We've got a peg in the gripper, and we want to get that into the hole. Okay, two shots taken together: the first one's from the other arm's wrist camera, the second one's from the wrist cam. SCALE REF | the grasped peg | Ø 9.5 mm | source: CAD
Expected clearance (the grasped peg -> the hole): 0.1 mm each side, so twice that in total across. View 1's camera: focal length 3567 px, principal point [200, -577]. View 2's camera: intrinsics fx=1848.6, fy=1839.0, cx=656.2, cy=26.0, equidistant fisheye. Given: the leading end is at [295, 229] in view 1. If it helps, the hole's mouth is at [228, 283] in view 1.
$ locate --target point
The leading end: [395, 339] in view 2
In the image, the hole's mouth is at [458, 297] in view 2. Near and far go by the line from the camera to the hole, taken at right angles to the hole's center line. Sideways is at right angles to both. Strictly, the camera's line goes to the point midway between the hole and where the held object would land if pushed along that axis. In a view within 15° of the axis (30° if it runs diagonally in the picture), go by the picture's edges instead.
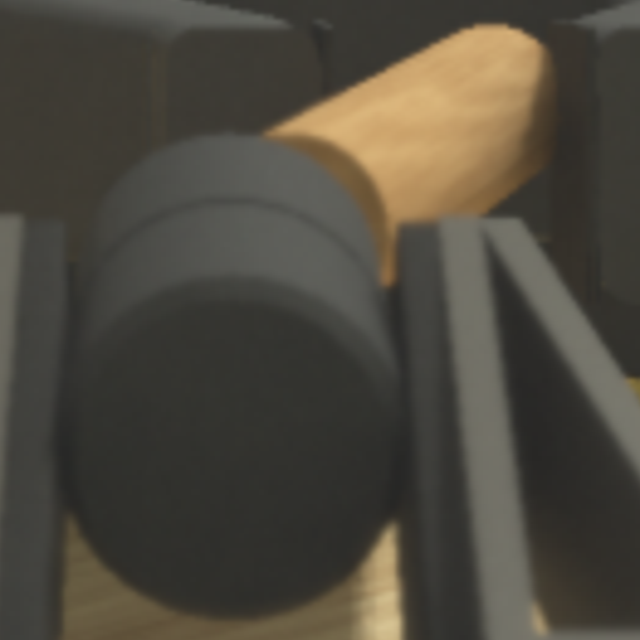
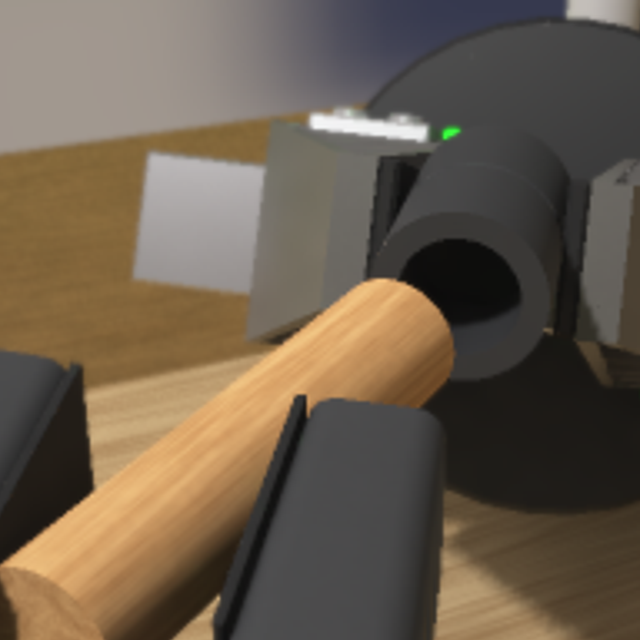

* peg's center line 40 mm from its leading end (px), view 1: [485, 110]
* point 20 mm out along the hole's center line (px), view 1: [225, 174]
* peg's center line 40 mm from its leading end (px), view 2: [65, 622]
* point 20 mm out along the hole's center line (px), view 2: [418, 407]
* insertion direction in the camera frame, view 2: [0.04, -0.23, 0.97]
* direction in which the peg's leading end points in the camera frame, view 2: [0.35, -0.26, 0.90]
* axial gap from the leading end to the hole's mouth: 9.3 mm
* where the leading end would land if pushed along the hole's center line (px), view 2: [415, 292]
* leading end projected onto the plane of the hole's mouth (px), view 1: [301, 283]
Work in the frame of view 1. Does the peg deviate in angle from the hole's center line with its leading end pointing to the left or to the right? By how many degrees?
left, 18 degrees
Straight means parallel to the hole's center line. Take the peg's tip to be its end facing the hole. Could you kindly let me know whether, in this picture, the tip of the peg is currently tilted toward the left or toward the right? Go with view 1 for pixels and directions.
The tip is tilted toward the left.
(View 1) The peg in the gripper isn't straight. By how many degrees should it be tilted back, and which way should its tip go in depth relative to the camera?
6°, tip away from the camera
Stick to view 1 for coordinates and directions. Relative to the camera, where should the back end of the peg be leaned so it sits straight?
Toward the camera
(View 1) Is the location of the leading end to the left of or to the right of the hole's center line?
right
